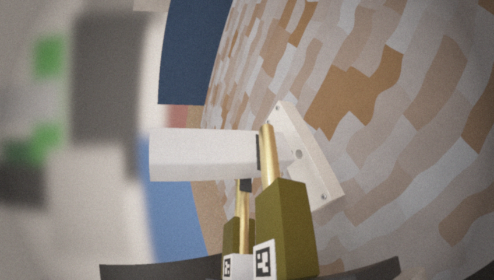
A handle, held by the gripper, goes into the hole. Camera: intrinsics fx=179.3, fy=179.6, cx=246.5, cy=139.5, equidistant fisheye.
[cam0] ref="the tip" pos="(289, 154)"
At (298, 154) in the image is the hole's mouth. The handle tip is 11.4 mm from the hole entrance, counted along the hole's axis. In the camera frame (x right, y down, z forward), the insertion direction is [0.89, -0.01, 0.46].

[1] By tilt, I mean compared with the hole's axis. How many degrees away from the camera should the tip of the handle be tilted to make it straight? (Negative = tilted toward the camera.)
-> -3°
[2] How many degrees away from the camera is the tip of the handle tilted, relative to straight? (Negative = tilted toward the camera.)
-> 3°
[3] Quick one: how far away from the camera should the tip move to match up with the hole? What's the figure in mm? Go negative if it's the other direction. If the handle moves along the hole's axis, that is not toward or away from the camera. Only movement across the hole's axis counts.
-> 1.5
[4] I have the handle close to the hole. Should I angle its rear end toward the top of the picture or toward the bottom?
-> Bottom
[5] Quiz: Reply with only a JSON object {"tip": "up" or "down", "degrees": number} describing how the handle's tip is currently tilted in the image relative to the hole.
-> {"tip": "down", "degrees": 2}
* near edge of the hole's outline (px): (302, 154)
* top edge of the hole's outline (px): (298, 149)
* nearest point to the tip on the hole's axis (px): (288, 155)
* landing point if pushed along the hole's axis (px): (299, 153)
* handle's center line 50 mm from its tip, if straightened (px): (233, 158)
